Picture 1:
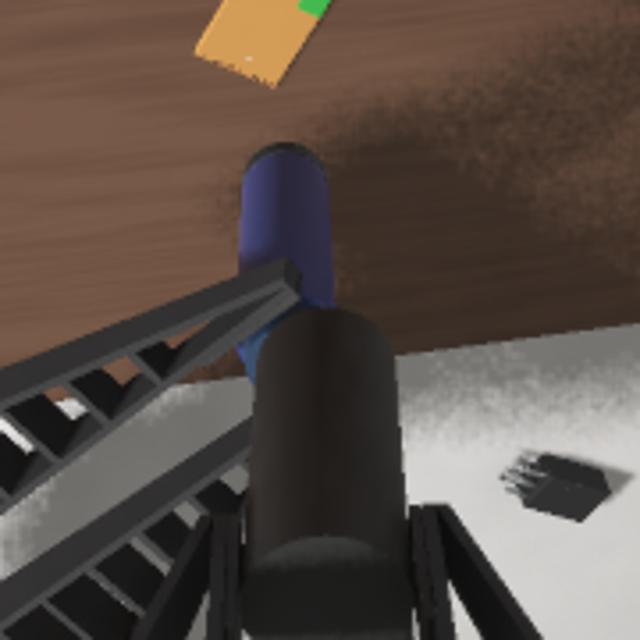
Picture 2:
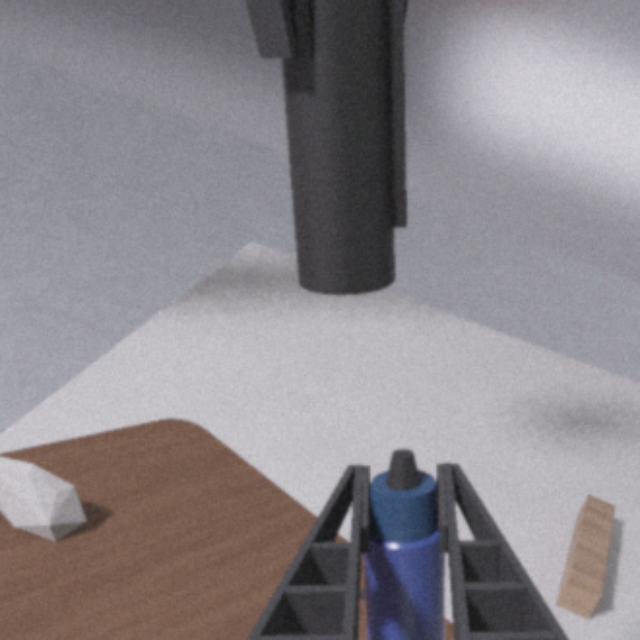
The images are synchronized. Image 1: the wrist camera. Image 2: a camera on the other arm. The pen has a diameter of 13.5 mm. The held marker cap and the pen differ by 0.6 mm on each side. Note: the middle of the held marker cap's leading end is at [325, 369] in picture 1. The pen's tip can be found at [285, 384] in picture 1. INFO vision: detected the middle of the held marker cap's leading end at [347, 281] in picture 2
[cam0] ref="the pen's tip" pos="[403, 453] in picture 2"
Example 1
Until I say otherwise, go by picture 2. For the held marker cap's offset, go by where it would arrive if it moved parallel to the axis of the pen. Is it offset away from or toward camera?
Away

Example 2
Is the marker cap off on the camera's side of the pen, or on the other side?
the other side

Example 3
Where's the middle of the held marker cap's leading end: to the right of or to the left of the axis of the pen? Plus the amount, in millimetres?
Left, 9 mm

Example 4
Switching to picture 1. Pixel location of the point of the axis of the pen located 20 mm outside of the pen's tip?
[286, 454]

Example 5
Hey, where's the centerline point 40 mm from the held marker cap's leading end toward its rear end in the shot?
[326, 552]

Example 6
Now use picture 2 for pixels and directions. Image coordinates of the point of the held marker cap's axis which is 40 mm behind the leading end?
[334, 36]

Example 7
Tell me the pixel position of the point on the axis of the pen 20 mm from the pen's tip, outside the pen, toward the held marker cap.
[401, 348]

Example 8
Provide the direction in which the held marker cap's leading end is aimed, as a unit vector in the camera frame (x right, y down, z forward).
[0.02, 0.88, 0.48]

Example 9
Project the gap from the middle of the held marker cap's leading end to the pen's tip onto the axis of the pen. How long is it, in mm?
28 mm

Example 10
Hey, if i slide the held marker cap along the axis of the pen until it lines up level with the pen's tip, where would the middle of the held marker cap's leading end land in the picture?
[353, 421]

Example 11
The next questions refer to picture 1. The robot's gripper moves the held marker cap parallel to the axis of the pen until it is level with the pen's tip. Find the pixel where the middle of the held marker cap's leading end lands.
[321, 275]
